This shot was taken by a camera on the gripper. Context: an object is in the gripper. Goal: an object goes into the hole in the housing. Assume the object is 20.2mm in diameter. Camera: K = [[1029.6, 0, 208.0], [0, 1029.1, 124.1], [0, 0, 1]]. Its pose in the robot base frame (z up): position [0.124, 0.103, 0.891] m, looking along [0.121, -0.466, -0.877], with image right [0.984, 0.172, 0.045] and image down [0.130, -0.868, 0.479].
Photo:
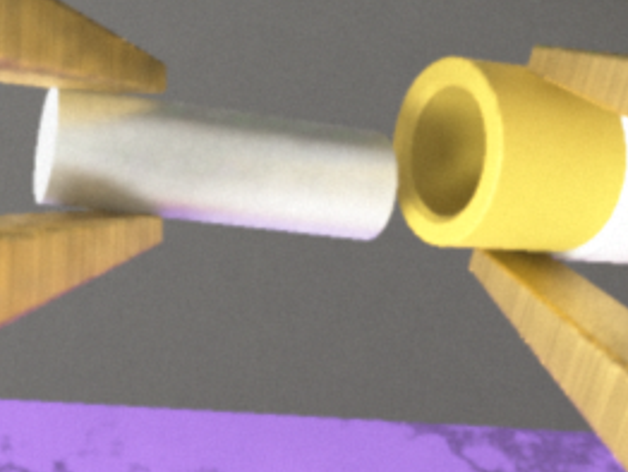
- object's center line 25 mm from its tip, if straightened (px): (248, 176)
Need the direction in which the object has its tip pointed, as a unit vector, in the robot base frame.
[0.99, -0.09, -0.15]
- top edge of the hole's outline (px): (446, 84)
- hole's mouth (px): (441, 150)
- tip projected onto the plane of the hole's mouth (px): (416, 188)
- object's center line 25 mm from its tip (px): (245, 169)
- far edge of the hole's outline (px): (405, 148)
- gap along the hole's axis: 10 mm
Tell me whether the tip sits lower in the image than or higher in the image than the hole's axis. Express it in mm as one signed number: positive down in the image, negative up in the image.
+7
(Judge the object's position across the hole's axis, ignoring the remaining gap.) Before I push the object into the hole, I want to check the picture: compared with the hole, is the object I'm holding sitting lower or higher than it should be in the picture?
lower
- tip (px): (370, 185)
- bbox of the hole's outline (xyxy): [405, 84, 481, 216]
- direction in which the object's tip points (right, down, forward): [0.95, 0.13, 0.29]
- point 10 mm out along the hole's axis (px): (394, 146)
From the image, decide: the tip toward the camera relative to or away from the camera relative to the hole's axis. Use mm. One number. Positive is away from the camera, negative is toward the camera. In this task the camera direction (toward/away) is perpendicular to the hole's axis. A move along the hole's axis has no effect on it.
+7
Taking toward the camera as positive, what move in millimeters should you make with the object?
7 mm
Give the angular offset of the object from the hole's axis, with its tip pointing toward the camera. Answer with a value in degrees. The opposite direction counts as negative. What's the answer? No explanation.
+4
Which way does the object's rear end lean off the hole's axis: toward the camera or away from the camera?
away
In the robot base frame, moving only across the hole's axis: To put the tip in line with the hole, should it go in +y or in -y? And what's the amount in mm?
10 mm +y
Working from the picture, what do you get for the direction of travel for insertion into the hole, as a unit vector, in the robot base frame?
[0.97, -0.08, -0.23]
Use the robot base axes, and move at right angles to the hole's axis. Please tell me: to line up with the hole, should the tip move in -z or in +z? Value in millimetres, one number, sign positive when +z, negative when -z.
+3
